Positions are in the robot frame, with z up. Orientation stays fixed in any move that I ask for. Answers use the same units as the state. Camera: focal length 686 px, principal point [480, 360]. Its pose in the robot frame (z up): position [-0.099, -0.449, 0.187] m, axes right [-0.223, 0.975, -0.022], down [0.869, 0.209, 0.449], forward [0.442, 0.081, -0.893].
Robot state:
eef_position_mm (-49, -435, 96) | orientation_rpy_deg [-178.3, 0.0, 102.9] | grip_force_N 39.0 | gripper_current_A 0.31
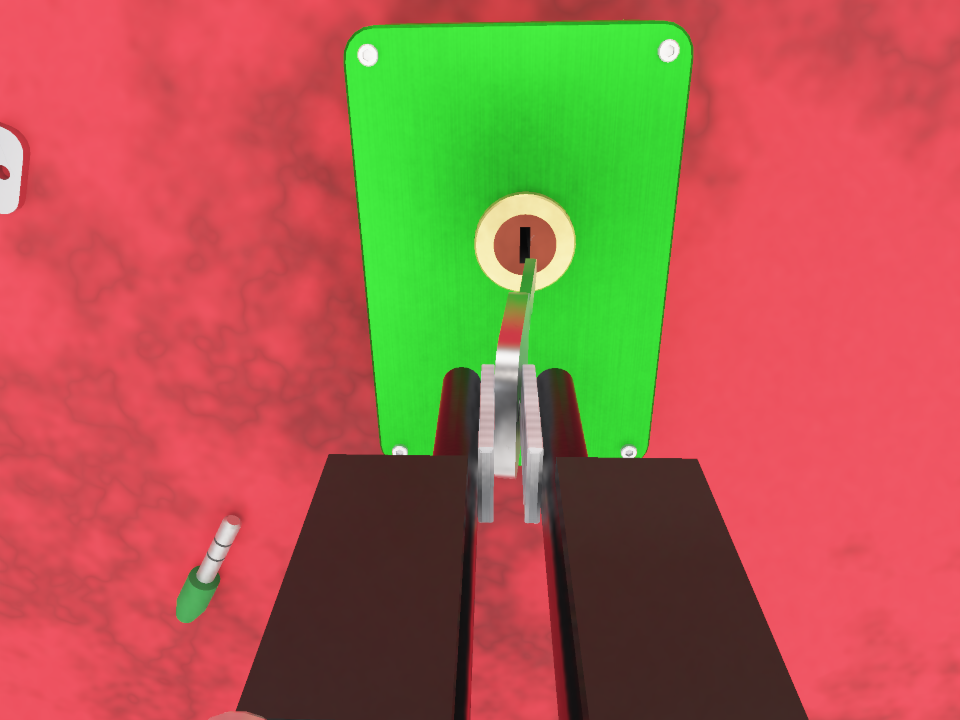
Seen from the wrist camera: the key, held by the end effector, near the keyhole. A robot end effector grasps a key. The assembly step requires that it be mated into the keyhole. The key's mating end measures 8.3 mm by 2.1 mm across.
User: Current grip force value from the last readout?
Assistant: 39.0 N
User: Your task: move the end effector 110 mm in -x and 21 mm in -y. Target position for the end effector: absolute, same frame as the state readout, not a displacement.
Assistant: (-159, -456, 96)
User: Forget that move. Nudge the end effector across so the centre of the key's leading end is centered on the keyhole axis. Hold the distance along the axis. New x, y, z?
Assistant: (-50, -436, 96)
